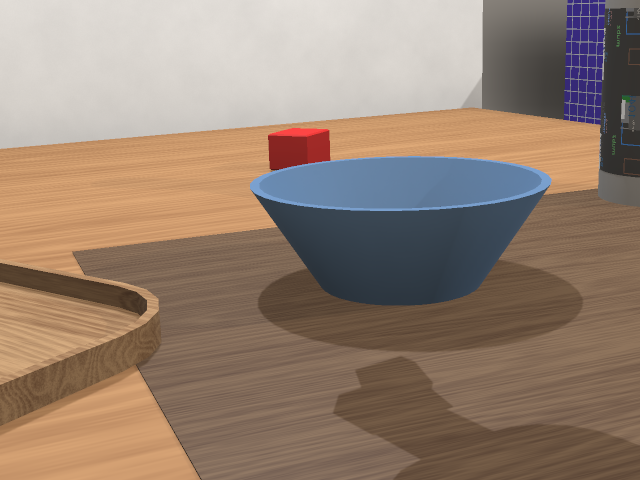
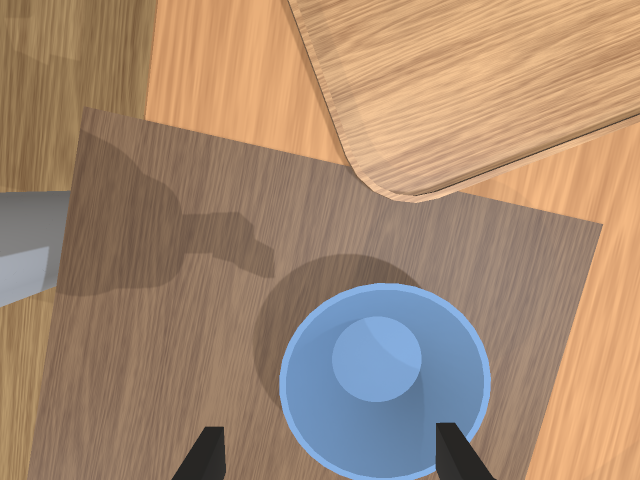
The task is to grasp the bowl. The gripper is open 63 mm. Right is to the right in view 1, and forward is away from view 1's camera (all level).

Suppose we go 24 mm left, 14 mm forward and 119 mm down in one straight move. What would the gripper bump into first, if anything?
The bowl
